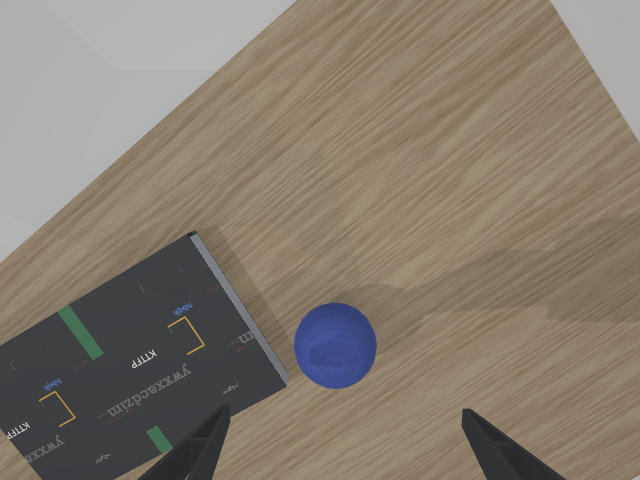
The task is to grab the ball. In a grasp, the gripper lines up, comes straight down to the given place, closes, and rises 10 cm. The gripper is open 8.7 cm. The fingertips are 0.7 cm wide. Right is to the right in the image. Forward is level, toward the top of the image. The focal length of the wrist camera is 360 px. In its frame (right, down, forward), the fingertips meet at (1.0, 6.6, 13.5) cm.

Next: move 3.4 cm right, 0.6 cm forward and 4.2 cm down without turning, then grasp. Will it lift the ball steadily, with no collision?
No.
